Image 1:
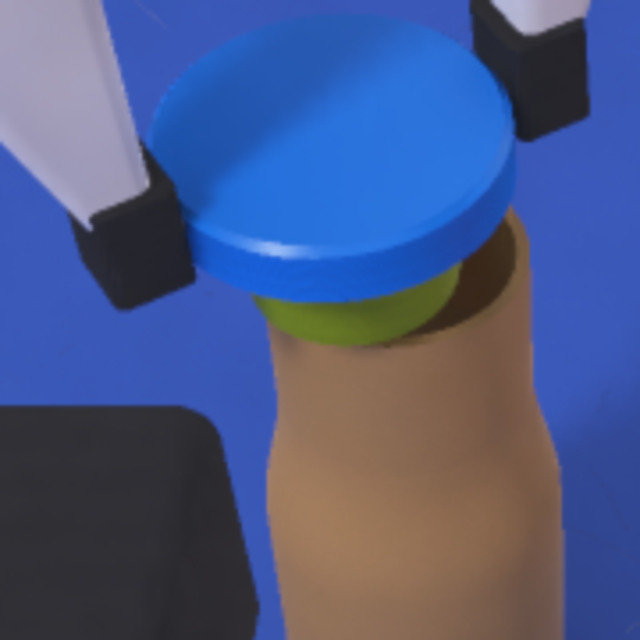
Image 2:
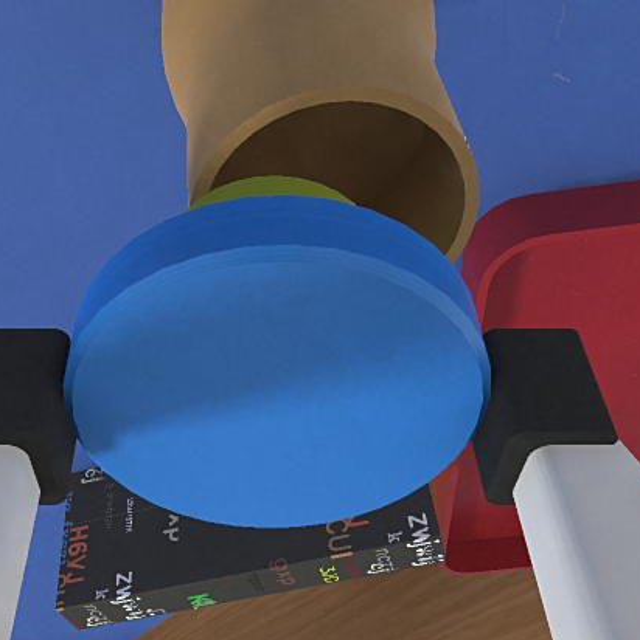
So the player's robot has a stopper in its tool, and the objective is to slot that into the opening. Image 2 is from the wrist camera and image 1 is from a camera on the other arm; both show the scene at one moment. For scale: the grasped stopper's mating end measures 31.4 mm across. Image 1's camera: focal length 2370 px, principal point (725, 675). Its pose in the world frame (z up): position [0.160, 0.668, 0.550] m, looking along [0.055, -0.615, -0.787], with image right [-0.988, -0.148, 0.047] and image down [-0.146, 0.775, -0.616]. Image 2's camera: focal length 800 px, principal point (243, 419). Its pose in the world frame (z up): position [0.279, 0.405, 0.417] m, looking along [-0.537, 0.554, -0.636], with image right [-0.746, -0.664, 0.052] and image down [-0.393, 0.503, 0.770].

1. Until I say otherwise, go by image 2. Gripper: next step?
Swing the stopper's rear end 2.9 degrees right, pivoting on its leading end. Move the stopper 8.4 mm right and 2.5 mm to the near side. Then push it straight in.
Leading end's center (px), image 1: (354, 270)
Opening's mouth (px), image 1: (395, 252)
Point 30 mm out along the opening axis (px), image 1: (379, 66)
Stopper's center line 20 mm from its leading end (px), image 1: (333, 149)
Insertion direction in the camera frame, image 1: [-0.05, 0.62, 0.79]
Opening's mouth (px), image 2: (333, 224)
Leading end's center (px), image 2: (271, 271)
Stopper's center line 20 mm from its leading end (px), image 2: (275, 392)
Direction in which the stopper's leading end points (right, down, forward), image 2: [0.00, -0.77, 0.64]
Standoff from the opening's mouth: 3.7 mm
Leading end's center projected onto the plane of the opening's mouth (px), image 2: (268, 252)
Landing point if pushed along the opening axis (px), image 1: (356, 291)
